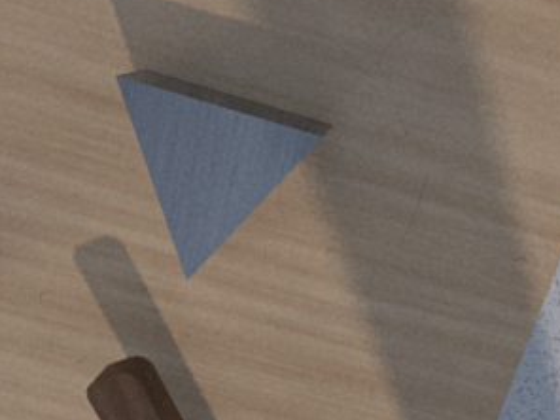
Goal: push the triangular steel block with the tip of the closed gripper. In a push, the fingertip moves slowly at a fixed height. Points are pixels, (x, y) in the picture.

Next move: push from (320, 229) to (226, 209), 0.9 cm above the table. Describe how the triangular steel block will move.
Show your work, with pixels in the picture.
In the picture, it goes mostly left.
The center of mass is at (219, 160).
The push's line passes below the center of mass.
Pushing left, below the center of mass, turns it clockwise.
Answer: It slides, and turns clockwise by about 40° (seen from above).
